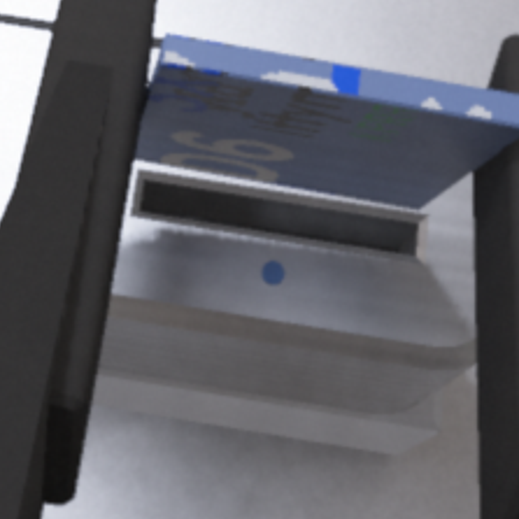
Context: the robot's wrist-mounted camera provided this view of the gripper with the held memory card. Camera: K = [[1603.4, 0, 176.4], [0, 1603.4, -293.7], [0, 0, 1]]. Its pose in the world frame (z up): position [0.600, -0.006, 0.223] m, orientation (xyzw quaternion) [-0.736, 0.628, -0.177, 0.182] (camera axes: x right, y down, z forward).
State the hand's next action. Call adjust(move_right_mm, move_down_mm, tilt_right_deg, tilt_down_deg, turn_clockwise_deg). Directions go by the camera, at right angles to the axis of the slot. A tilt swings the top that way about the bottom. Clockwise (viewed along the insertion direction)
adjust(1.5, 0.8, -3, -3, 0)

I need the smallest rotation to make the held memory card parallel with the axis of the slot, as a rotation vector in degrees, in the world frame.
[-4, 2, 0]

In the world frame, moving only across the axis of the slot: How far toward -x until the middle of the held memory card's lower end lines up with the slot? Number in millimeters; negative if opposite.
+0.6

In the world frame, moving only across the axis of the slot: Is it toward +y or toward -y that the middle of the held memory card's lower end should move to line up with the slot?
-y
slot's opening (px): (279, 215)
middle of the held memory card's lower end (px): (275, 172)
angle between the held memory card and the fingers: 65 degrees
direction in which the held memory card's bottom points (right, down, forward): [-0.09, 0.44, 0.89]
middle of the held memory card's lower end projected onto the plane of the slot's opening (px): (262, 206)
